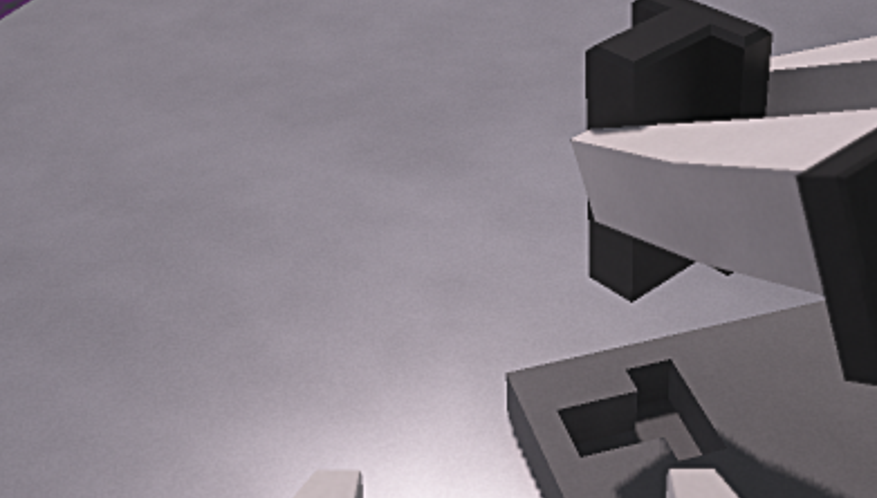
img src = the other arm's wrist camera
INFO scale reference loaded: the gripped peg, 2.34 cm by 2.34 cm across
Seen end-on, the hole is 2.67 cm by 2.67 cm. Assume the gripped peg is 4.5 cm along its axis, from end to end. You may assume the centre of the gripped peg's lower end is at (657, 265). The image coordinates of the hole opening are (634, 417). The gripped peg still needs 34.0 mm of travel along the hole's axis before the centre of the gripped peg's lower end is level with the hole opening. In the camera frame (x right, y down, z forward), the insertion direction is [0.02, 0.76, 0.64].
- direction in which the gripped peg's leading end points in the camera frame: [0.05, 0.77, 0.64]
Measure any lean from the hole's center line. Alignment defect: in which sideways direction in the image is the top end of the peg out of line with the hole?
Left
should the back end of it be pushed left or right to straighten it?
right
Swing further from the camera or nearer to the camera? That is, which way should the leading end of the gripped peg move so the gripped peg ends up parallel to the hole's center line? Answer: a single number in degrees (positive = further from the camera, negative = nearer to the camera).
0
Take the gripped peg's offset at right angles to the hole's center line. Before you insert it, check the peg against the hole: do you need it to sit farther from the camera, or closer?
Closer
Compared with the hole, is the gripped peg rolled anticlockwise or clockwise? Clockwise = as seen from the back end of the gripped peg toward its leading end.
anticlockwise
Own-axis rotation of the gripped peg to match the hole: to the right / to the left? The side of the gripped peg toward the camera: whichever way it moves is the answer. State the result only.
left
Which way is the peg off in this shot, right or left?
It's off to the right.
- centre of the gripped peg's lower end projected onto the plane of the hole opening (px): (648, 406)
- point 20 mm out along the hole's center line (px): (638, 338)
